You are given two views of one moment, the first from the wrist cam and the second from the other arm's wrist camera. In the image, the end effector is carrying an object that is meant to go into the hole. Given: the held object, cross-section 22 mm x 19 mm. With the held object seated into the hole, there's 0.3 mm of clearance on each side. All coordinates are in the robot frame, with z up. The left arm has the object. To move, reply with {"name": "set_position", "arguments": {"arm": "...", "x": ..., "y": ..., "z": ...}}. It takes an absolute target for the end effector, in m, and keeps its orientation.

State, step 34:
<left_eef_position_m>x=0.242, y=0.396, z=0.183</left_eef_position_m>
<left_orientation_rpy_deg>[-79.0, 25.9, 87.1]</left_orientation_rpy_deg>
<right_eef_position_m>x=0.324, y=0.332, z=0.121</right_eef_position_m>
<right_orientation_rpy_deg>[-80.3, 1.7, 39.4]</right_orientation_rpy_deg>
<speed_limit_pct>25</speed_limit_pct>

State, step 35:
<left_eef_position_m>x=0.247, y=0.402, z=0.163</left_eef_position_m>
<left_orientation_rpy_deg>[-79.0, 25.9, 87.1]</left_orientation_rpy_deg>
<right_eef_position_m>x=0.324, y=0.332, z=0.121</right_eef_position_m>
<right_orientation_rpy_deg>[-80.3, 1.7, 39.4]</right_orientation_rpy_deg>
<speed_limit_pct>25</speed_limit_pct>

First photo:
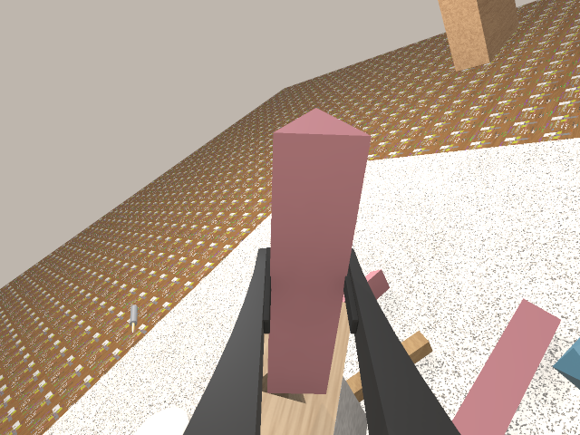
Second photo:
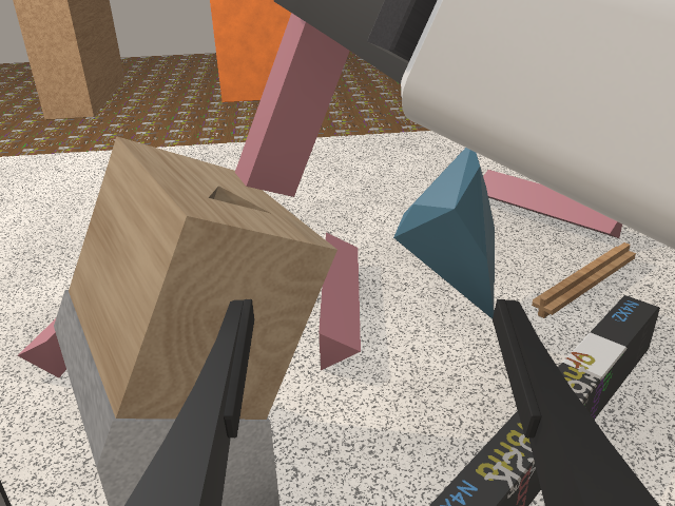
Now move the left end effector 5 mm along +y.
{"name": "set_position", "arguments": {"arm": "left", "x": 0.247, "y": 0.407, "z": 0.163}}
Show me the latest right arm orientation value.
[-80.3, 1.7, 39.4]
